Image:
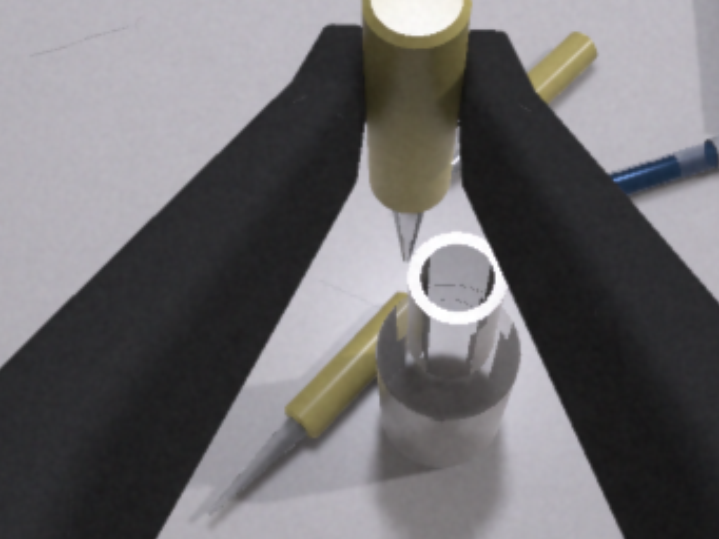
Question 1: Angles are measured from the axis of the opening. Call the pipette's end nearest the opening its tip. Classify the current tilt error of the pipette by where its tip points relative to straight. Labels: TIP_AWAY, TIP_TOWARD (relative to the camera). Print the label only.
TIP_AWAY
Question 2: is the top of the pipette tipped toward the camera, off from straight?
yes
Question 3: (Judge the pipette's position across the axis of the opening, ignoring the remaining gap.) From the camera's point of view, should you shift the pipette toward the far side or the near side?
The far side
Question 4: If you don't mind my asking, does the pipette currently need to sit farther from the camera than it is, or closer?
farther
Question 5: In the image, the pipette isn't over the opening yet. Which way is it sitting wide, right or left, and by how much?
Left, 9.4 mm
